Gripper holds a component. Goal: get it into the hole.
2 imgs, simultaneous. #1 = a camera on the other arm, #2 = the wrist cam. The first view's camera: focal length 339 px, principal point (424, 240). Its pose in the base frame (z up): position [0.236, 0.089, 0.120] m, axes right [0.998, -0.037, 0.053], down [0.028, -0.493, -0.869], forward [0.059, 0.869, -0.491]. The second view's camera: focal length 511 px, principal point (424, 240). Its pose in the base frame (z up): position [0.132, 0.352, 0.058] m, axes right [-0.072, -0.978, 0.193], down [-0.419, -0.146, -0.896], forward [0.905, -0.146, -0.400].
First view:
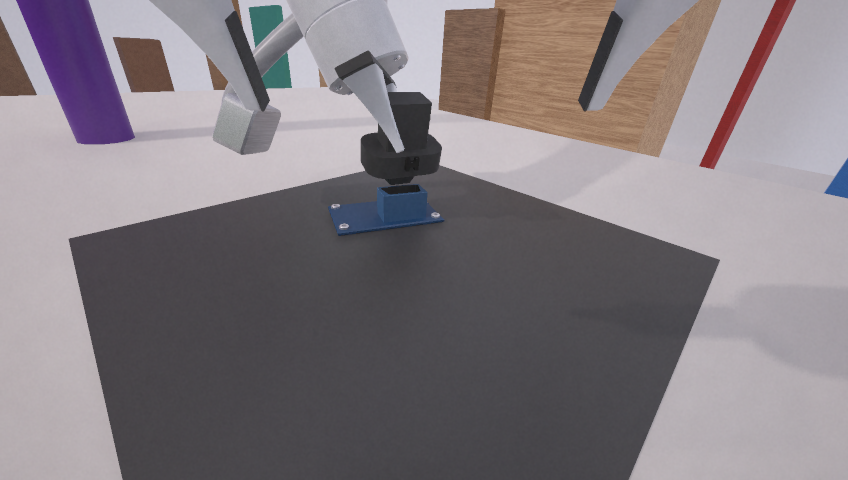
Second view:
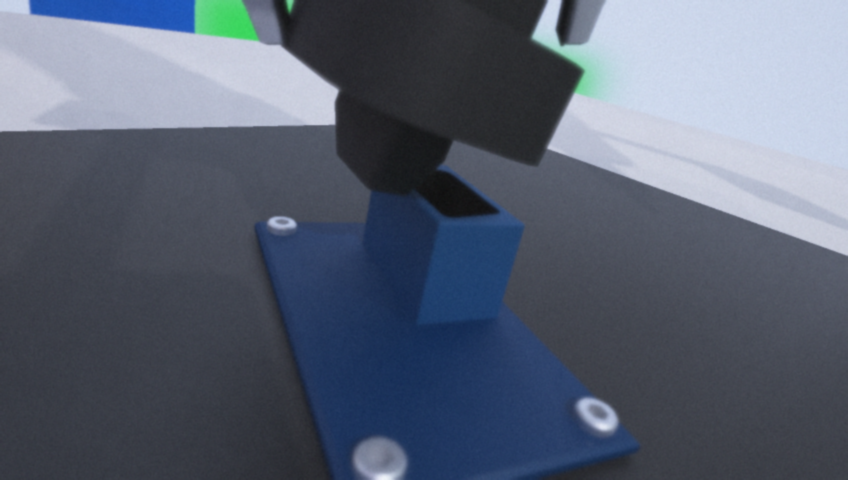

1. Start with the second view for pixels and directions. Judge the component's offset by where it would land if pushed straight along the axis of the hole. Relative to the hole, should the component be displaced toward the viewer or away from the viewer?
Away from the viewer
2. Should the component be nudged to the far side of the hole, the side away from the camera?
Yes
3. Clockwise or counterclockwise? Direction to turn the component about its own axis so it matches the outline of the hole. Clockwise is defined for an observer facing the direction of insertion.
Clockwise
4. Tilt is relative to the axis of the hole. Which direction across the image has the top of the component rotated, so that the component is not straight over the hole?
Right
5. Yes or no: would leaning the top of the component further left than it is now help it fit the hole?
yes
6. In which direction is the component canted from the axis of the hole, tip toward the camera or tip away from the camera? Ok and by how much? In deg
5° toward
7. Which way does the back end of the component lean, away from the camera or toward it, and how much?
Away from the camera, 5 degrees.
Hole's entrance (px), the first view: (402, 189)
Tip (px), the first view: (398, 180)
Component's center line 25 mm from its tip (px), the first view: (401, 152)
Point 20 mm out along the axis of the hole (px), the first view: (402, 163)
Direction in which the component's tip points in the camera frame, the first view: [-0.12, 0.75, 0.65]
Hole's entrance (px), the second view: (444, 189)
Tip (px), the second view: (371, 175)
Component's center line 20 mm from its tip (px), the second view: (409, 78)
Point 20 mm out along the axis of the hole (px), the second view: (465, 92)
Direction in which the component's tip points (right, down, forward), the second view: [-0.38, 0.87, 0.31]
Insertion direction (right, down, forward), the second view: [-0.19, 0.90, 0.40]
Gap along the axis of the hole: 1 mm
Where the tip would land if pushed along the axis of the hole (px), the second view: (370, 181)
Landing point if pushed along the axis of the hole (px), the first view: (398, 182)
